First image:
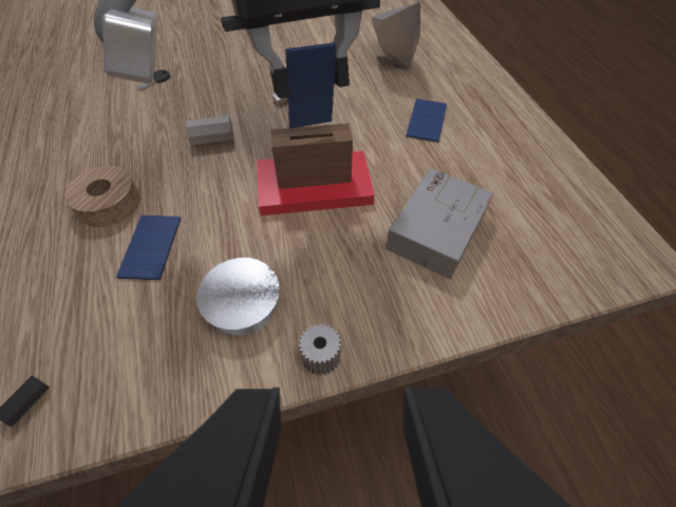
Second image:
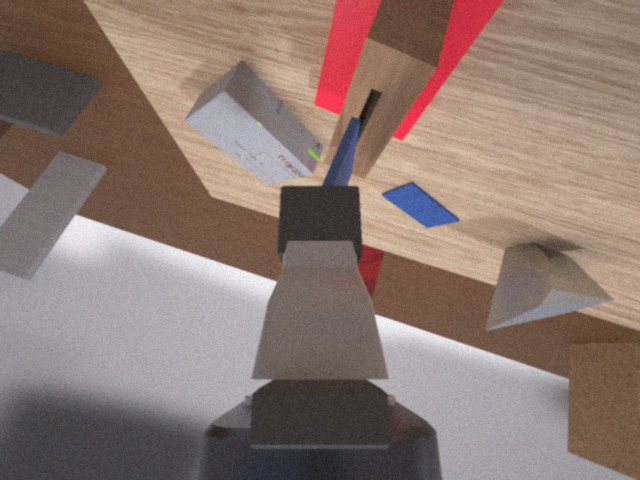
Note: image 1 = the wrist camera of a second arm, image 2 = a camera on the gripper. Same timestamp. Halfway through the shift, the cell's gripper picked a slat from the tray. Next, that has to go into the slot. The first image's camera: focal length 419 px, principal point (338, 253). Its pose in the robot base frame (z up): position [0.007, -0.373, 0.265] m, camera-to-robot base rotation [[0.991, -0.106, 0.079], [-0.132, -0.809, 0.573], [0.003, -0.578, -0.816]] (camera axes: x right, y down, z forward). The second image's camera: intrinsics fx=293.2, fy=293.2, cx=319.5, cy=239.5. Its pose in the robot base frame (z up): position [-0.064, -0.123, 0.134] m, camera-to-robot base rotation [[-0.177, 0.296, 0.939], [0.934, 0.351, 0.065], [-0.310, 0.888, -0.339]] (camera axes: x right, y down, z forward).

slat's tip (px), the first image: (310, 124)
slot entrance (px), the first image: (311, 136)
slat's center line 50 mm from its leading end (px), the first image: (311, 61)
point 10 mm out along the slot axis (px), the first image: (310, 125)
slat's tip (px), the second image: (351, 150)
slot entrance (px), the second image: (360, 125)
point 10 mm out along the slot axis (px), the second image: (353, 147)
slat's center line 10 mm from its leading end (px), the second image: (341, 173)
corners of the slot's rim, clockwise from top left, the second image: (371, 88), (382, 92), (352, 153), (344, 150)
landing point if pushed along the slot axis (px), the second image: (360, 125)
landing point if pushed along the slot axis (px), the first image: (311, 136)
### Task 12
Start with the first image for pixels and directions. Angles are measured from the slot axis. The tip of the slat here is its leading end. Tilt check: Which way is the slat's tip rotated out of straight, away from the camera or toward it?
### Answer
The tip is rotated 3° away from the camera.
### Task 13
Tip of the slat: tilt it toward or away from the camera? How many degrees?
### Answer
Toward, 3°
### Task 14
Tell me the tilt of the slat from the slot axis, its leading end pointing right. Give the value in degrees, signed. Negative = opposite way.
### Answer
-3
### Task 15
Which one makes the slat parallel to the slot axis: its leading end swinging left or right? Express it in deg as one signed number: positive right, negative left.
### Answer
3
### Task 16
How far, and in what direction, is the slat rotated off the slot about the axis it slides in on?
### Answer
11 degrees counterclockwise
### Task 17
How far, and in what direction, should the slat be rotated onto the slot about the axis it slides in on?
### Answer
11 degrees clockwise
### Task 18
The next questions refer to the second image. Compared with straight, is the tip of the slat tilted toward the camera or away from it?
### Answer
The tip is tilted 3° toward the camera.
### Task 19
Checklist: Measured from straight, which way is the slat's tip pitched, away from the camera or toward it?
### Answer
The tip is pitched 3° toward the camera.
